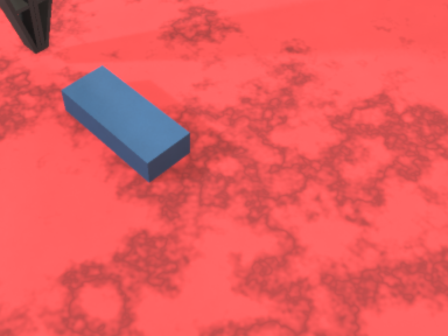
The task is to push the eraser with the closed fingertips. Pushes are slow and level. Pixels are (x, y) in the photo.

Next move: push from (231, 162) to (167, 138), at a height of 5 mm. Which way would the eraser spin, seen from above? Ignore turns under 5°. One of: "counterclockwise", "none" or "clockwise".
none

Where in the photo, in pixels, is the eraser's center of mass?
(124, 120)

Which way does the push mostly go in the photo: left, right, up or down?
left
